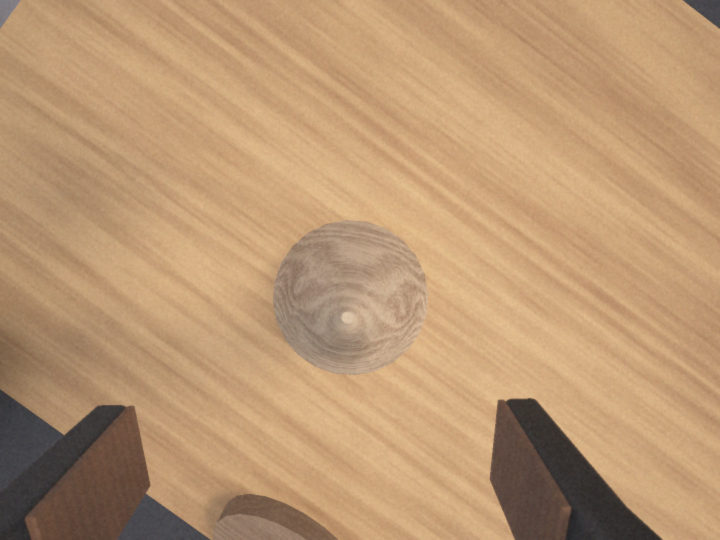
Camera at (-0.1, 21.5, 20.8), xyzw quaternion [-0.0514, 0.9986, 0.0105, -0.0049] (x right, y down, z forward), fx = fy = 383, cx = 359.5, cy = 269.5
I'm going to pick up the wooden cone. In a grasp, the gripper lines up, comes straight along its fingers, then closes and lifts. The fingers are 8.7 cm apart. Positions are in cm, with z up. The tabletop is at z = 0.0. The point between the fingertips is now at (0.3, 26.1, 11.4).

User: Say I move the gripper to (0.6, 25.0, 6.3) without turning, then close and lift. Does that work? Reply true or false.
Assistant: false

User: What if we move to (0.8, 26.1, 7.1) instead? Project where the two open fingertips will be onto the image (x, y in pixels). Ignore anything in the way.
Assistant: (196, 387) and (437, 383)

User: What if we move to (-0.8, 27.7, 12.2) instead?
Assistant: (166, 534) and (546, 527)

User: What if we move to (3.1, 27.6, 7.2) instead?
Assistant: (129, 421) and (372, 417)

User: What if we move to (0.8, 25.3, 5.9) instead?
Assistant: (211, 356) and (433, 352)

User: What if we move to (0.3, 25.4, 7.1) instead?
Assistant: (211, 368) and (453, 364)

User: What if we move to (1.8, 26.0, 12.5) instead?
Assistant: (44, 461) and (444, 454)
